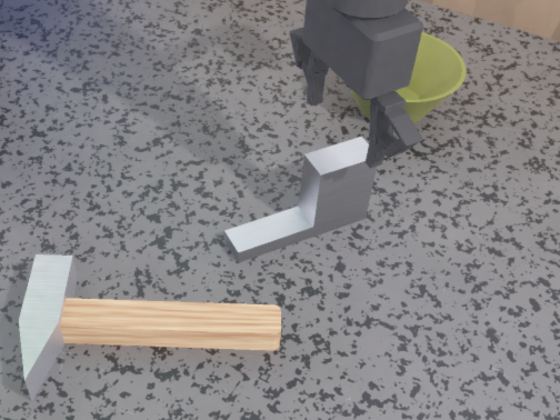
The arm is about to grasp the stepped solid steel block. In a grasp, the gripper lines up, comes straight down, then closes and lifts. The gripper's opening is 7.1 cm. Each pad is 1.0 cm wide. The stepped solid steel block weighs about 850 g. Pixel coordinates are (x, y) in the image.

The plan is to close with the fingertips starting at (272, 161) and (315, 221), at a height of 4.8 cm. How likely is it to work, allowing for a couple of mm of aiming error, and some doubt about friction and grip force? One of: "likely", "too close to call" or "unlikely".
unlikely
